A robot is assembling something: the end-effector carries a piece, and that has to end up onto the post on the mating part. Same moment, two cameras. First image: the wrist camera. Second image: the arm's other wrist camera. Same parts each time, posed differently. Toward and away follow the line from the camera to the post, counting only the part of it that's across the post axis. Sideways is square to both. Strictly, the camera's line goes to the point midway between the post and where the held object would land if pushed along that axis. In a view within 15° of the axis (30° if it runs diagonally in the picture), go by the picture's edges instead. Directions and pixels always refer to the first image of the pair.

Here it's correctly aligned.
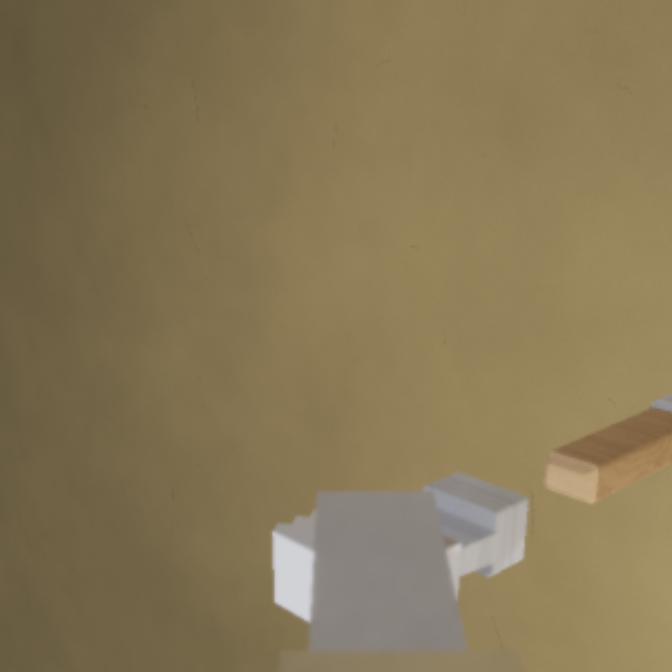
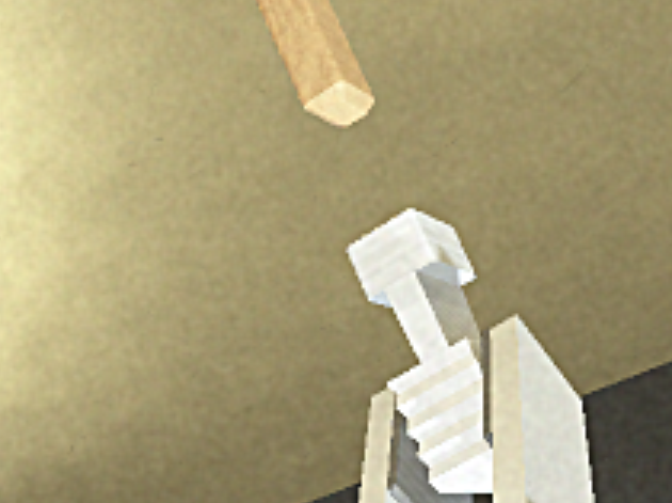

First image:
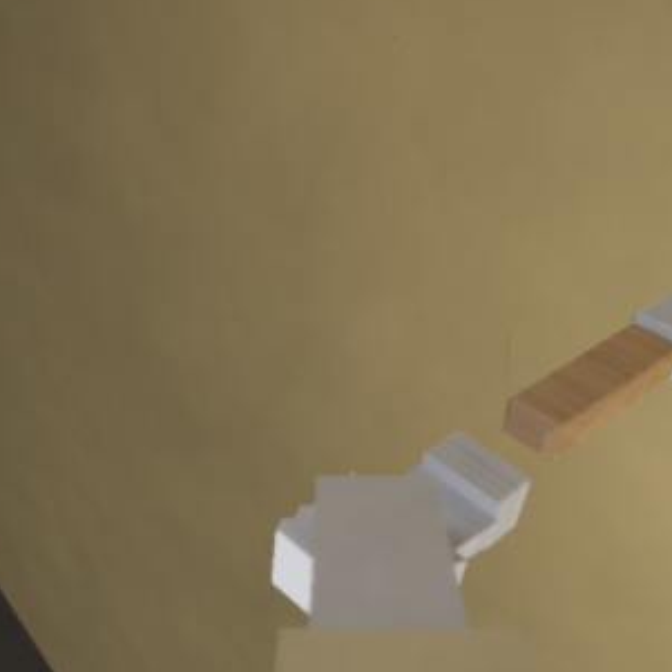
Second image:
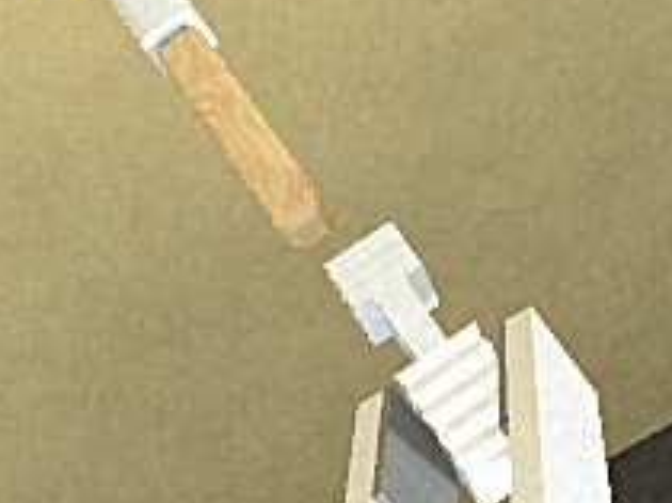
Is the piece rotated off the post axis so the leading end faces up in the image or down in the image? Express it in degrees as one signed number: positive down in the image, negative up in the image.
-2.5
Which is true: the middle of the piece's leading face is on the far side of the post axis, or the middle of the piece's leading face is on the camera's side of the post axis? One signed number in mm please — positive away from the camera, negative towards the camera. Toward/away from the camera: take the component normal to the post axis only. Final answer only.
2.9
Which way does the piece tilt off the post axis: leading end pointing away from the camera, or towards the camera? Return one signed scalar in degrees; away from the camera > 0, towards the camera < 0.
1.7
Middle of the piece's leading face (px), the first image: [487, 477]
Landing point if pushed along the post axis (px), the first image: [524, 453]
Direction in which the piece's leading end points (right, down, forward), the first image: [0.69, -0.48, 0.54]
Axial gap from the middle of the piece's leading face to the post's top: 9.9 mm

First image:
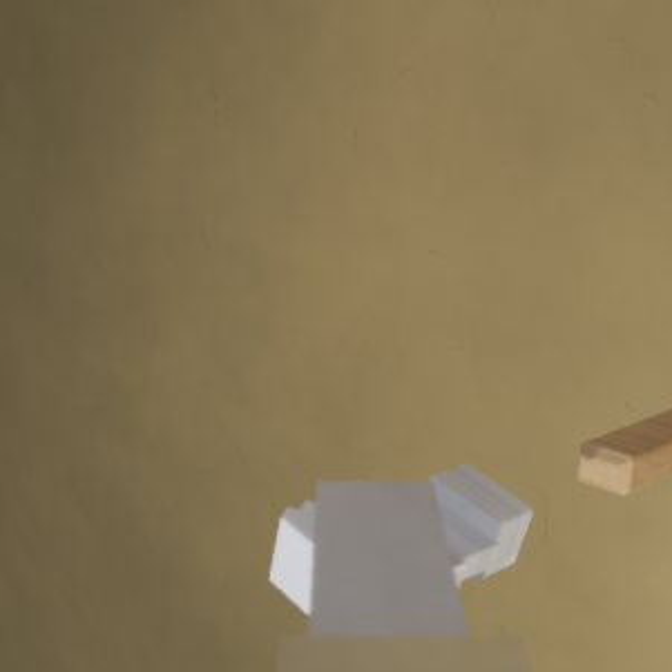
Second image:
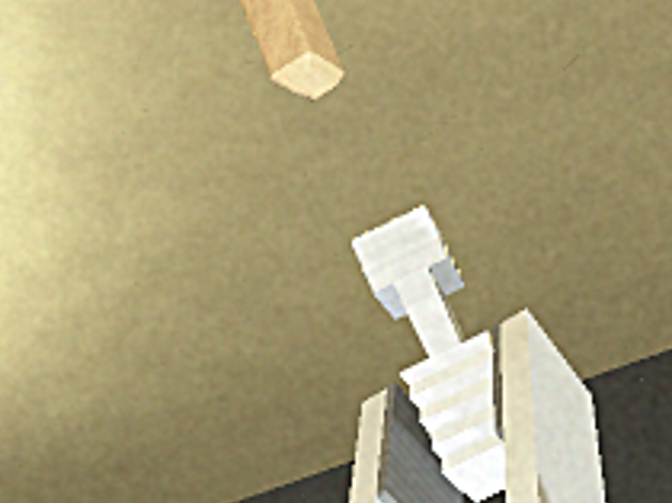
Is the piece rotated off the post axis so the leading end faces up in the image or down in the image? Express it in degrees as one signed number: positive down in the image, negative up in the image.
-1.6
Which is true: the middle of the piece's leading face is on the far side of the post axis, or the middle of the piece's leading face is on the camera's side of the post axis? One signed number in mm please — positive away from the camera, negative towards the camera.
4.2
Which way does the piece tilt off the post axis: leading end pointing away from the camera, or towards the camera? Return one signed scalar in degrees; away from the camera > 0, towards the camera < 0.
-1.2
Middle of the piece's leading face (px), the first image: [490, 512]
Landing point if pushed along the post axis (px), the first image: [579, 475]
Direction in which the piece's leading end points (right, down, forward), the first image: [0.73, -0.30, 0.62]
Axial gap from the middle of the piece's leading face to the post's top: 27.0 mm

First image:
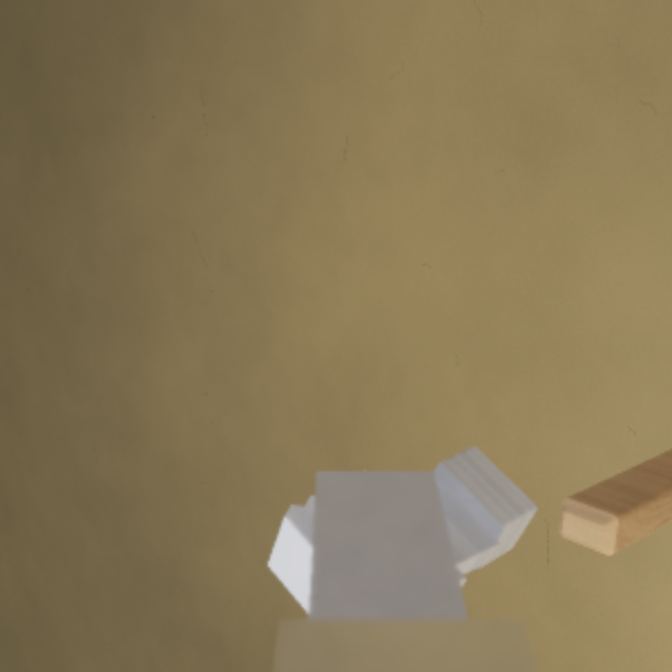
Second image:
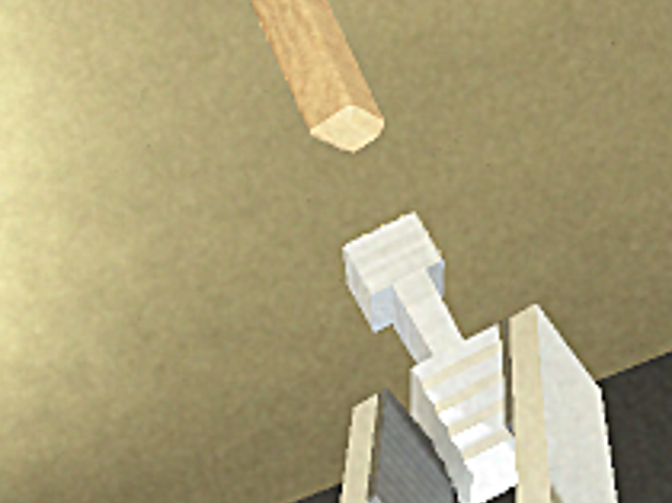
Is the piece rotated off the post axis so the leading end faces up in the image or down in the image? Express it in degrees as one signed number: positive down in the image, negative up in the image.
-4.0
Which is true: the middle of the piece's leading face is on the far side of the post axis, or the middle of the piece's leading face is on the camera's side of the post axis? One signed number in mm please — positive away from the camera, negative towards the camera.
3.4
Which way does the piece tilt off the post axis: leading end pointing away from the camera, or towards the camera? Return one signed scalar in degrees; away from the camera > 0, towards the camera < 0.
-3.5
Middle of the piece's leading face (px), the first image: [493, 497]
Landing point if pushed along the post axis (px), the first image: [539, 477]
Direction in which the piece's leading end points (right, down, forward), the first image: [0.74, -0.37, 0.56]
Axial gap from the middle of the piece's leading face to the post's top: 12.7 mm

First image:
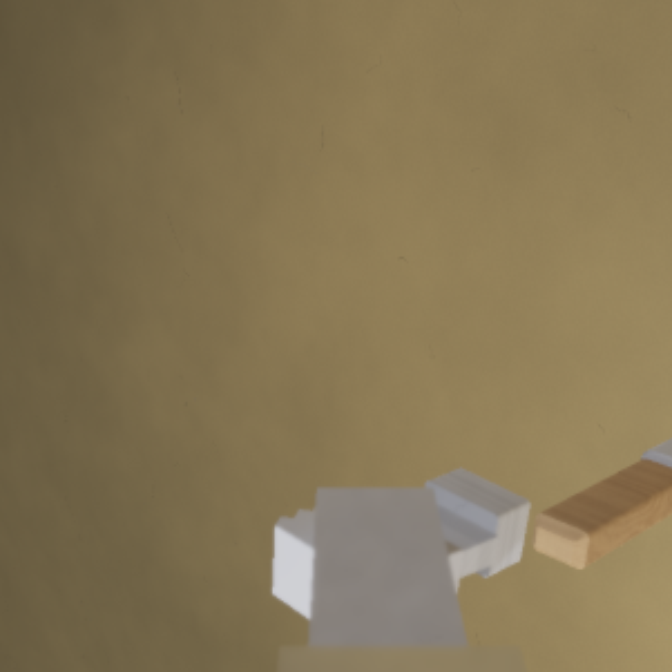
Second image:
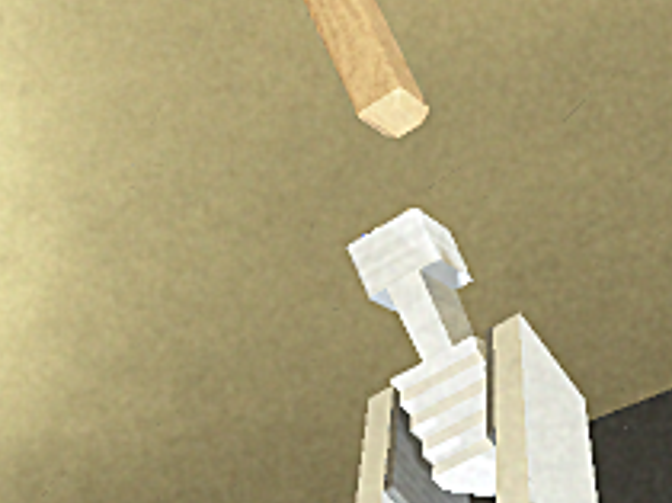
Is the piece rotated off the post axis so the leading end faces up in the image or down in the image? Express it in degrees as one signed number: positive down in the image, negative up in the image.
1.0
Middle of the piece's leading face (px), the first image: [489, 513]
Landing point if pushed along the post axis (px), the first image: [536, 490]
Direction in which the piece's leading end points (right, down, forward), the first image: [0.73, -0.30, 0.62]
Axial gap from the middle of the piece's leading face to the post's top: 13.3 mm

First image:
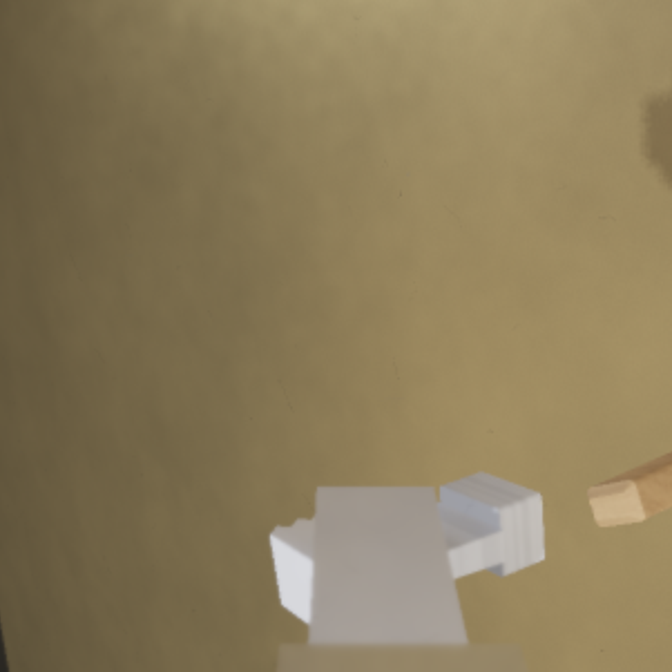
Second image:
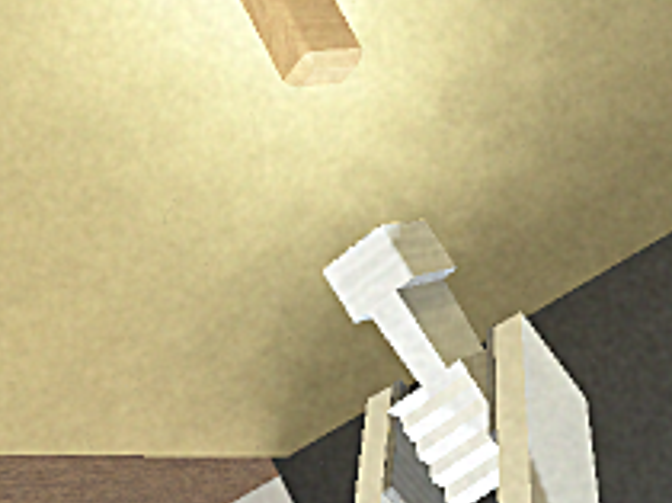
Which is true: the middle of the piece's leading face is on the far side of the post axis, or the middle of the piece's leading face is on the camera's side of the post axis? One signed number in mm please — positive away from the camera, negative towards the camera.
-3.0
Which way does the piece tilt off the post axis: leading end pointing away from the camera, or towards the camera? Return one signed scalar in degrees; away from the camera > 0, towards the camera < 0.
-7.2
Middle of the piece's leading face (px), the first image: [512, 514]
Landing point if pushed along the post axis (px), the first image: [607, 473]
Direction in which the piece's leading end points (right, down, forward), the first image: [0.85, -0.30, 0.43]
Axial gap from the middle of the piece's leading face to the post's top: 24.9 mm
